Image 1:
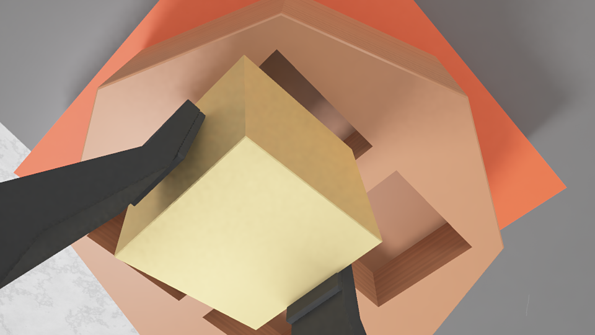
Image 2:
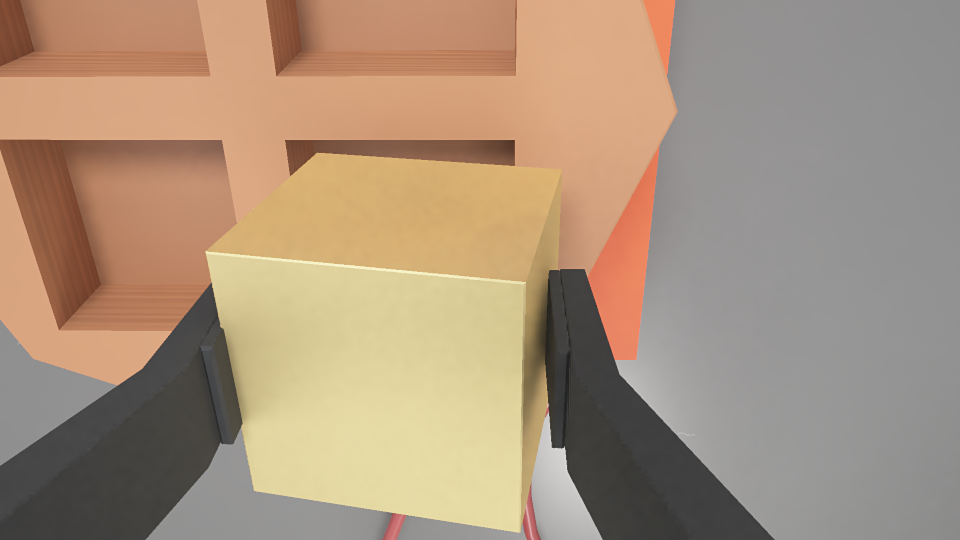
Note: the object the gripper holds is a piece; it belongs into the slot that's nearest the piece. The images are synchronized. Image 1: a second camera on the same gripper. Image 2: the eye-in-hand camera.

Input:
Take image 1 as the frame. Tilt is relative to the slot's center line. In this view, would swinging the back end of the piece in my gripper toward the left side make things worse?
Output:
No
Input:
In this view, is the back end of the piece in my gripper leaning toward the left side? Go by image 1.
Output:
No
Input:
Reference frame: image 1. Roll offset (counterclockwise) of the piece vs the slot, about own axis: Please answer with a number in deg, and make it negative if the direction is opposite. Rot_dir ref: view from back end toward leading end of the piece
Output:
0
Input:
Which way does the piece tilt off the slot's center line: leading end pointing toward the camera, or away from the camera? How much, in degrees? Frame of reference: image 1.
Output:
toward, 6°
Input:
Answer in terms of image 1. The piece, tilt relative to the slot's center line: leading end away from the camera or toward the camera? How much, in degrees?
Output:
toward, 6°
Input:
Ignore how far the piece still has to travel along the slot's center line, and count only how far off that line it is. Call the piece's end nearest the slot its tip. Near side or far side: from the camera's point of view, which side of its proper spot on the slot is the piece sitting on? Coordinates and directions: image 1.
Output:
Near side
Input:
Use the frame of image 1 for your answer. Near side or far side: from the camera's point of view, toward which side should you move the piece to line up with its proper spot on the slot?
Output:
Far side
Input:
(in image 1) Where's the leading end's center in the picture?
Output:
(249, 152)
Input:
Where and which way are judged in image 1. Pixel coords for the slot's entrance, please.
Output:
(277, 143)
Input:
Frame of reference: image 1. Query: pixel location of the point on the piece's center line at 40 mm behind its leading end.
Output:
(251, 247)
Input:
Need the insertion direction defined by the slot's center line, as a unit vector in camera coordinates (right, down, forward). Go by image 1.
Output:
[0.03, -0.48, 0.88]
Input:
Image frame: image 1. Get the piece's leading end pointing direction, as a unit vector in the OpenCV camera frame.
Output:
[-0.10, -0.59, 0.80]
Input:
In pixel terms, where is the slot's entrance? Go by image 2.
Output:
(405, 243)
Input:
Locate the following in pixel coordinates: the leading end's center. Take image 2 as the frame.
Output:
(440, 270)
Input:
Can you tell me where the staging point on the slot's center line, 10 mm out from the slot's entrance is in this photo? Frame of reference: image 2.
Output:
(400, 265)
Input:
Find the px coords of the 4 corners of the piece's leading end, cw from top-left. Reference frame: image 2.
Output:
(317, 152), (562, 168), (552, 379), (341, 354)
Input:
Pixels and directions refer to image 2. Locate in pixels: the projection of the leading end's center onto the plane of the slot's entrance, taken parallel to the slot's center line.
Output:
(446, 234)
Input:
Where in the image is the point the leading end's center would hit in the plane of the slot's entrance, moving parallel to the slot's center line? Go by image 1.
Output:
(254, 131)
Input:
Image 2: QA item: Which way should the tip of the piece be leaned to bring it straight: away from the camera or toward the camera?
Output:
The tip should be leaned 2° away from the camera.
